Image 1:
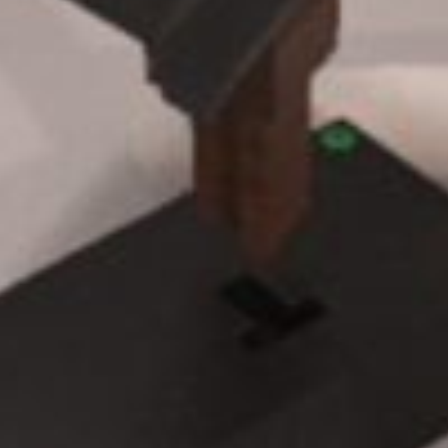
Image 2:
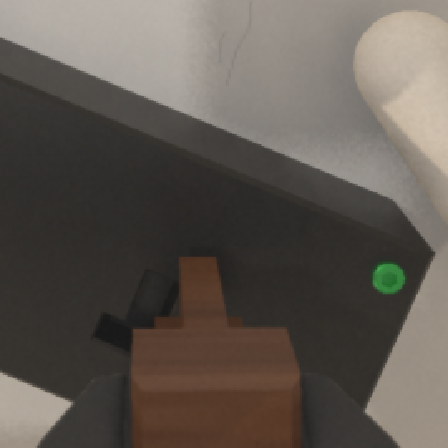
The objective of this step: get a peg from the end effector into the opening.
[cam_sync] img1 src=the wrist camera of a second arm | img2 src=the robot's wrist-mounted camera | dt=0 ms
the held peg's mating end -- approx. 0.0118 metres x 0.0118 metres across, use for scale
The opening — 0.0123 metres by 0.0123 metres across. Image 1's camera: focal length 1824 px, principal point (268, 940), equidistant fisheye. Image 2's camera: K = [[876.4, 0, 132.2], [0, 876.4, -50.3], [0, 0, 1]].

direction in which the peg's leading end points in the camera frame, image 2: [0.02, -0.06, 1.00]
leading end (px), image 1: (246, 222)
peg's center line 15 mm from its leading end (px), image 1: (244, 130)
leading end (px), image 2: (197, 297)
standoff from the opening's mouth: 0.61 cm
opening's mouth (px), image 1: (262, 303)
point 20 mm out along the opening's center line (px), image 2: (148, 395)
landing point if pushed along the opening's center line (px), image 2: (195, 277)
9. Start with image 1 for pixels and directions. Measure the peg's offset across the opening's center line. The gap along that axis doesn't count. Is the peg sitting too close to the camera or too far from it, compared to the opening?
Too far
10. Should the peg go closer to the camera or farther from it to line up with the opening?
Closer
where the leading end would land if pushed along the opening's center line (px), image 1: (246, 258)
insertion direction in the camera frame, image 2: [0.02, -0.06, 1.00]
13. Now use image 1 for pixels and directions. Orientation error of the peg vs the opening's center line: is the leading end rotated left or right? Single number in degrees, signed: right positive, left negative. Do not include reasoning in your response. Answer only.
0.0
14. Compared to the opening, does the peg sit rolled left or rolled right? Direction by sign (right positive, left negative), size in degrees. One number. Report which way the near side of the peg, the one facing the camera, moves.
23.5
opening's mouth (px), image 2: (148, 317)
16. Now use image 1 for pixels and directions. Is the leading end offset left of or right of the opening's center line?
left
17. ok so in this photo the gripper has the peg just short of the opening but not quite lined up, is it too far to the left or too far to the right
too far to the left
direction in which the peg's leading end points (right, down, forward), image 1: [0.00, 0.45, 0.89]
